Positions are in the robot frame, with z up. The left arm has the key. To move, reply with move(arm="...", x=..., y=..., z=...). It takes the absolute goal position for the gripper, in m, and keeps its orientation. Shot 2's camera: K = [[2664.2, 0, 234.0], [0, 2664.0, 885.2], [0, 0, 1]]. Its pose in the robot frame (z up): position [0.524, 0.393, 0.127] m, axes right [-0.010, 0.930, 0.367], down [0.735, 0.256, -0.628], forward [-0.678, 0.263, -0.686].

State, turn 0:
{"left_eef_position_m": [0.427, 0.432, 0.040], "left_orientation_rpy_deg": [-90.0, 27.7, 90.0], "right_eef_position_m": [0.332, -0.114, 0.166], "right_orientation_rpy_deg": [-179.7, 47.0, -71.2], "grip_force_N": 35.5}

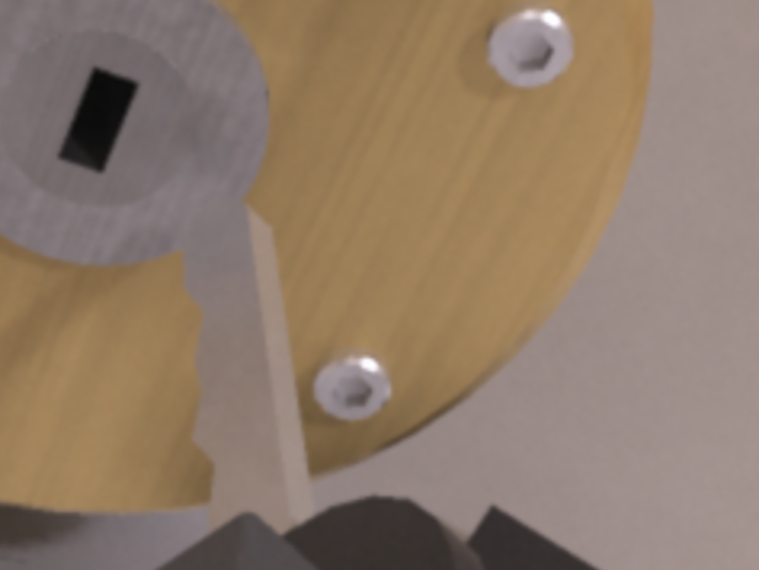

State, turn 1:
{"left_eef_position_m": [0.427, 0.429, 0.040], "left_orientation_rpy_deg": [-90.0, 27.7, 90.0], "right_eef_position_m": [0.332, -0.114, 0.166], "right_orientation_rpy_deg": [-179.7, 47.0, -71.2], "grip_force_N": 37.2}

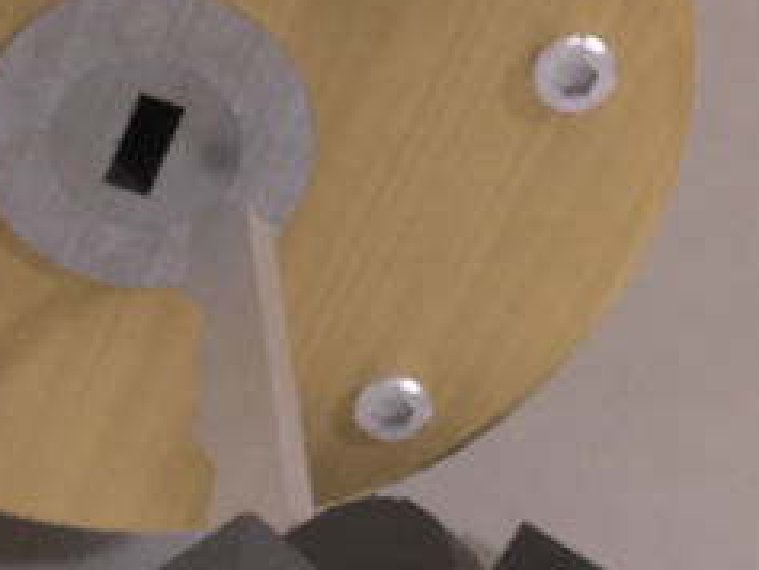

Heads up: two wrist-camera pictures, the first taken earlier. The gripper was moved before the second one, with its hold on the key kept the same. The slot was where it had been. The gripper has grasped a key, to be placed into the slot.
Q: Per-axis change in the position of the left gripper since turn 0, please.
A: [0.000, -0.003, 0.000]
